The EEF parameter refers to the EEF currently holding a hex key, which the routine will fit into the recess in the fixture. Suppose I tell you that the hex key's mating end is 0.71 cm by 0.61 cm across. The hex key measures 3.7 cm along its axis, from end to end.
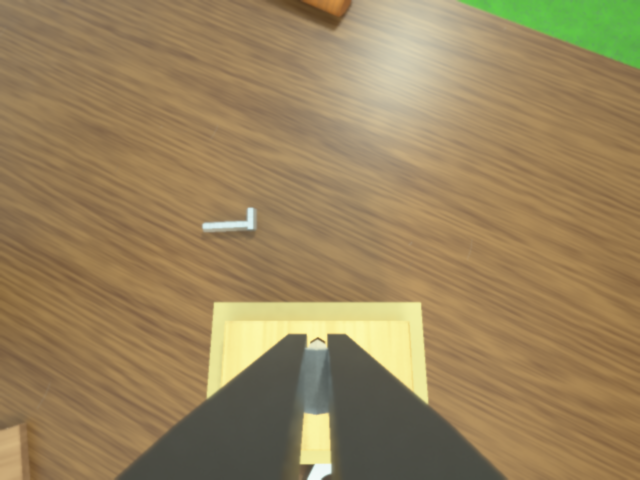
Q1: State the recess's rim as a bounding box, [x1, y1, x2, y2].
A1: [309, 337, 325, 355]
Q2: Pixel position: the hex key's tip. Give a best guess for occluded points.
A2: (317, 349)
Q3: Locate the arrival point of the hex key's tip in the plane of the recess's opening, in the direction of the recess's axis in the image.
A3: (317, 346)
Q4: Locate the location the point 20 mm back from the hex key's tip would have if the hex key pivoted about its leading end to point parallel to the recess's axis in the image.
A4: (317, 356)
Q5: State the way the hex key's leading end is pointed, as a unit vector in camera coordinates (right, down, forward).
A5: [0.00, 0.24, 0.97]
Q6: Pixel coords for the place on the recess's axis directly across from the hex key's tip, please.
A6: (317, 349)
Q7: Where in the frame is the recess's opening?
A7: (317, 346)
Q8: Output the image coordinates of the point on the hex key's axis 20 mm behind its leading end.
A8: (317, 356)
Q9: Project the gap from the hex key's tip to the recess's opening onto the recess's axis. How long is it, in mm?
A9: Unclear from nearly end-on: probably 8 to 22 mm. A look from the side would help.
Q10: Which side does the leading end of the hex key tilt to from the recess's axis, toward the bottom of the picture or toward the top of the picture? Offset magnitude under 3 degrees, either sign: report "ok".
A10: ok
